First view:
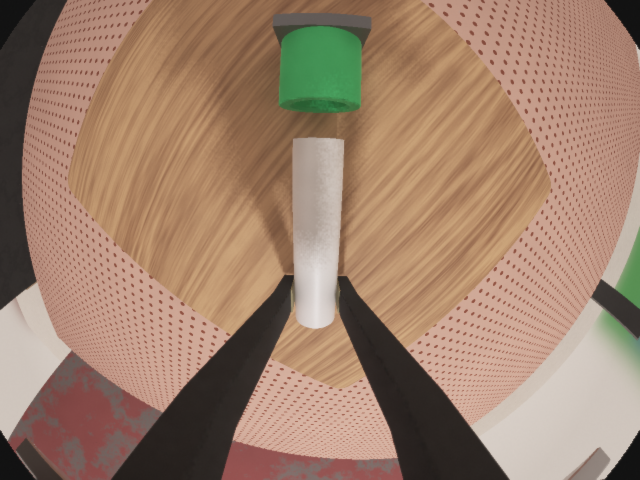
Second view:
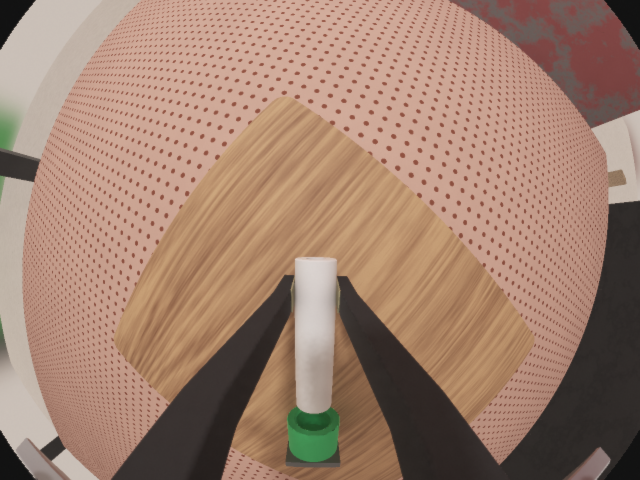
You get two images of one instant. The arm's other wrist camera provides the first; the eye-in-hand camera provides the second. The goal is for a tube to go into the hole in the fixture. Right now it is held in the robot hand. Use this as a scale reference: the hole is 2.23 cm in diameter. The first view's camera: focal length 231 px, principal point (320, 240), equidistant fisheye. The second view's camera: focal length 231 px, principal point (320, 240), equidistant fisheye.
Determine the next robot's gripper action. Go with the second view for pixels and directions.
It's lined up and straight, so push it straight in.
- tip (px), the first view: (318, 139)
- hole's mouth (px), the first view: (319, 106)
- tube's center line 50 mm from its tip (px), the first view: (316, 249)
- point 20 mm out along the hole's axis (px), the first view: (318, 152)
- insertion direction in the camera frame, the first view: [0.03, -0.93, -0.37]
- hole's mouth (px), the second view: (313, 418)
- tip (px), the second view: (313, 402)
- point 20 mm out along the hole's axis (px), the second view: (313, 396)
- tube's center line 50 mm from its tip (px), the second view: (314, 333)
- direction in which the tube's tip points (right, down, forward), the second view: [-0.02, 1.00, 0.01]
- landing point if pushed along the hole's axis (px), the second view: (313, 418)
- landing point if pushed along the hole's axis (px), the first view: (319, 106)
